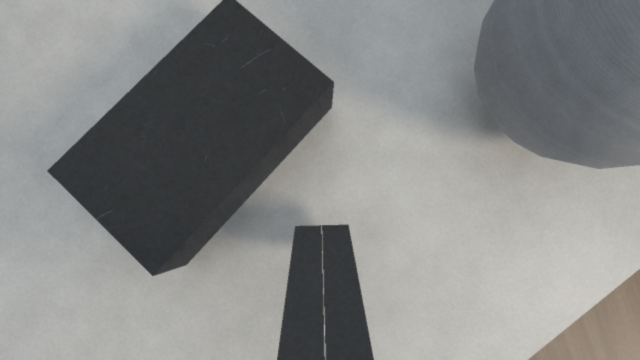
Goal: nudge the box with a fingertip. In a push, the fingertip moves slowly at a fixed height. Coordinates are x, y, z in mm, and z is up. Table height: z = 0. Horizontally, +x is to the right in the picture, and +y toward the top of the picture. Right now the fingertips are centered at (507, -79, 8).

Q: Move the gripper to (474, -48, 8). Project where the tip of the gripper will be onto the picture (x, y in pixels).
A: (230, 153)

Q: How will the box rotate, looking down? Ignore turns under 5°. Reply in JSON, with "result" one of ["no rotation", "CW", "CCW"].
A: {"result": "no rotation"}
